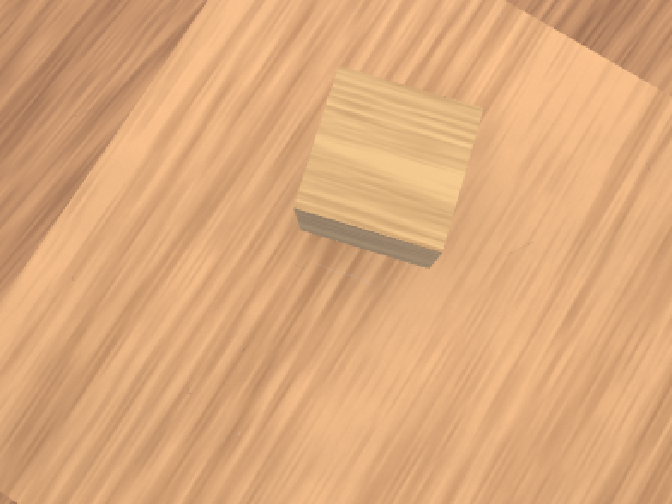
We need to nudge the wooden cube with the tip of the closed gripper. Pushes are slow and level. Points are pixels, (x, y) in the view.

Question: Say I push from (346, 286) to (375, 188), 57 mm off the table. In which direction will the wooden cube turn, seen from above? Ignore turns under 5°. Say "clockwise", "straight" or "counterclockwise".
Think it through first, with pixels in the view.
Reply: In the view, it goes mostly up.
The center of mass is at (386, 173). Projected to the push's height, it's at (388, 160).
The push's line passes through the center of mass.
Pushing up, through the center of mass, slides it with almost no turn.
Answer: straight
